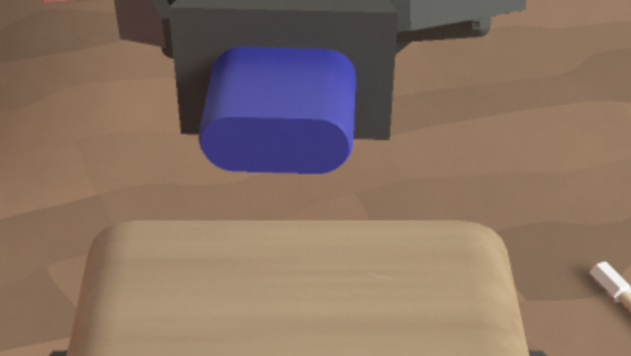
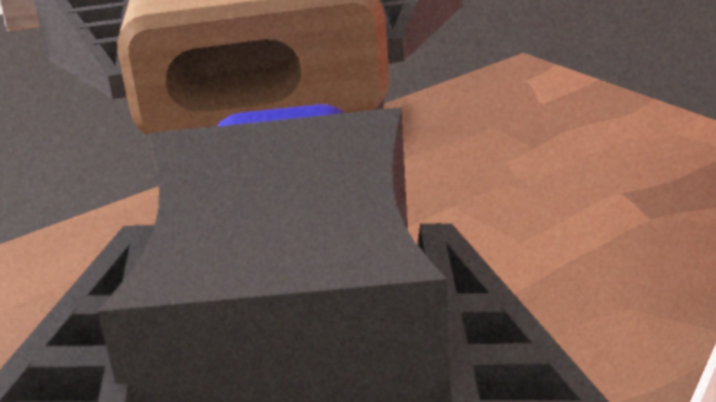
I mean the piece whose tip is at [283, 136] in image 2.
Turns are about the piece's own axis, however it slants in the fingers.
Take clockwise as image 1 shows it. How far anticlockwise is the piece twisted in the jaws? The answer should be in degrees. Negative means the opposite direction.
-6
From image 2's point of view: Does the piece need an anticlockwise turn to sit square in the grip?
no
